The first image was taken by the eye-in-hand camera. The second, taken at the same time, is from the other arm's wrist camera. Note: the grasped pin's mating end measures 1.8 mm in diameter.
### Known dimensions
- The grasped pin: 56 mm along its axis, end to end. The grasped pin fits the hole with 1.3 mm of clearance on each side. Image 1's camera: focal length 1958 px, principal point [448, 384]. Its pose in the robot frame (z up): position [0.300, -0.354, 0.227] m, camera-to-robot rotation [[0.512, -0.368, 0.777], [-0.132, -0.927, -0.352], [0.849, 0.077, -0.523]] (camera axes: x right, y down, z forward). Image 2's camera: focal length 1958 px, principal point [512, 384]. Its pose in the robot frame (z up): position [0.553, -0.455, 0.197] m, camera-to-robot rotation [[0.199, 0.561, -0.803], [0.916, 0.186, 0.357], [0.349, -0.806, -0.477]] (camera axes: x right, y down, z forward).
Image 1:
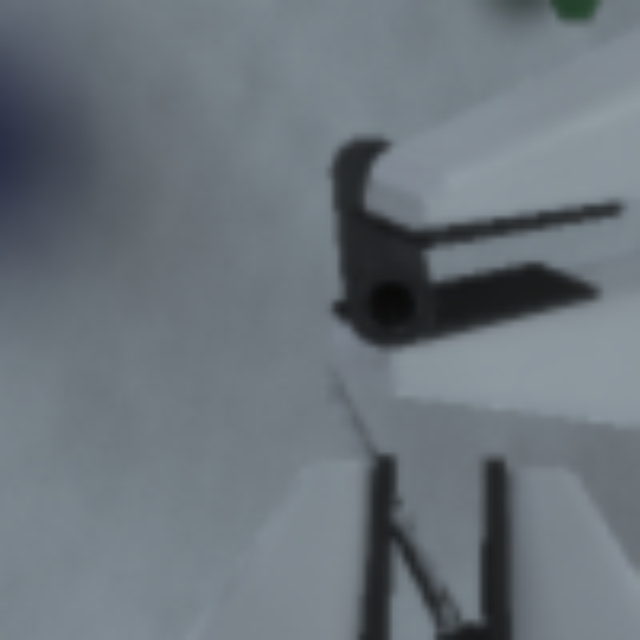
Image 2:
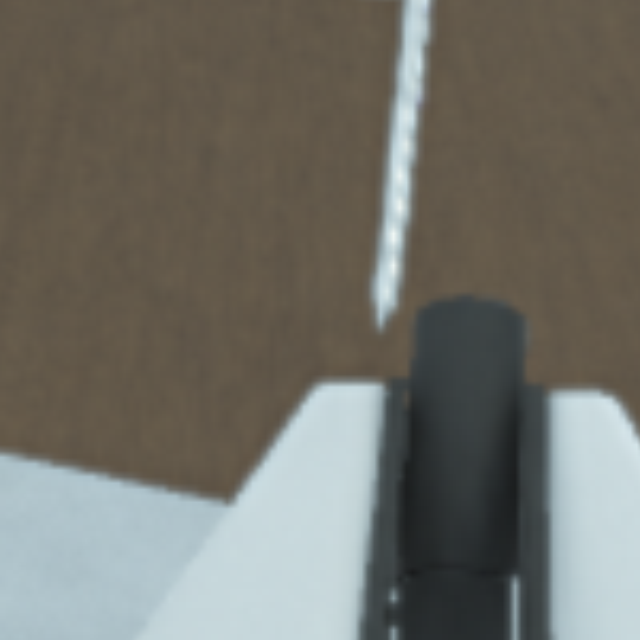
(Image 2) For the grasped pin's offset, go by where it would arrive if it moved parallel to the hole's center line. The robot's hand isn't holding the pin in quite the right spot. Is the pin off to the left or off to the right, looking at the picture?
It's off to the left.
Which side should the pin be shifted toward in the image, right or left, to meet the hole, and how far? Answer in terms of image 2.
Right, 6.5 mm
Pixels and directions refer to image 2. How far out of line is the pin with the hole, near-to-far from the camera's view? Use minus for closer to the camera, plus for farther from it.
+4.7 mm
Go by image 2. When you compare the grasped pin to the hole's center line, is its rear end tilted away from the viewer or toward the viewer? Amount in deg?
Toward, 8°
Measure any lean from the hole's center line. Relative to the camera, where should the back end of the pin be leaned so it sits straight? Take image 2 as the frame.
Away from the camera
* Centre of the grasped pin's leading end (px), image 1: [324, 367]
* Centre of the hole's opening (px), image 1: [390, 305]
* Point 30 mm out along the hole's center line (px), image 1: [411, 429]
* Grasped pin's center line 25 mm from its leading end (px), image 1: [375, 471]
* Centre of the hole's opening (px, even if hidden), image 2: [471, 317]
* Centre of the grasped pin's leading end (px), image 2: [382, 328]
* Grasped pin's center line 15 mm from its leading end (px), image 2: [401, 143]
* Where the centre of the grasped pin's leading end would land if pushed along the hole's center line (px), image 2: [381, 336]
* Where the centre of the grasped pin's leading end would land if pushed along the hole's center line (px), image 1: [324, 364]
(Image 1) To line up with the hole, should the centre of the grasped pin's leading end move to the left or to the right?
Right
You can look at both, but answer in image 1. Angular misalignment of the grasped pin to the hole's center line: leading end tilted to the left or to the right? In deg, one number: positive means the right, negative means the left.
-8
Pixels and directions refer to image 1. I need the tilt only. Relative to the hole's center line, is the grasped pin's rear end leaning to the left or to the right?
Right
